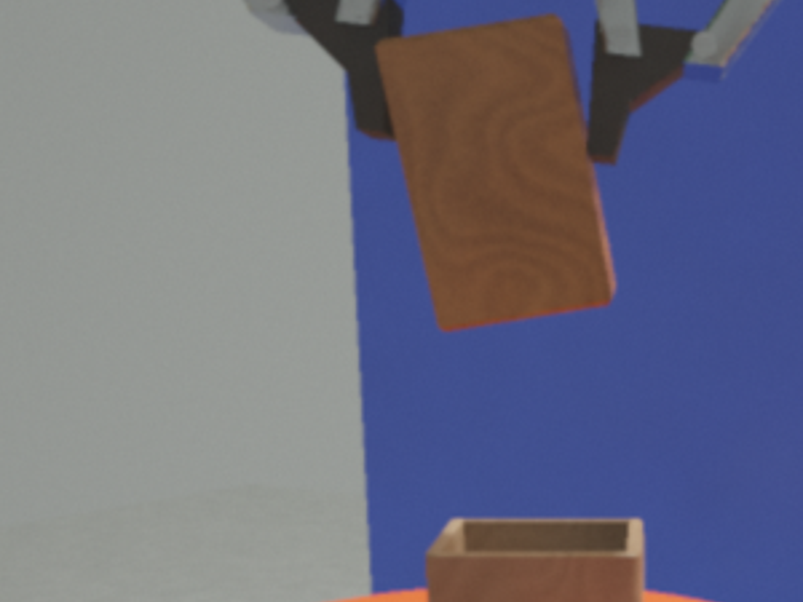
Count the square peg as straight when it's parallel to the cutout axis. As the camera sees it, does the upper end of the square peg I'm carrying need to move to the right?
Yes
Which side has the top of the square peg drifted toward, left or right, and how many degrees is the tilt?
Left, 10.1°
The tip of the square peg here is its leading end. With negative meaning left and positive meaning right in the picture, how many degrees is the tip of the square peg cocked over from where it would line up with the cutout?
10.1°
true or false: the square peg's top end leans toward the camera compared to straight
true
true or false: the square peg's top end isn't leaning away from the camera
true
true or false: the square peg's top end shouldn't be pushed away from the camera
false
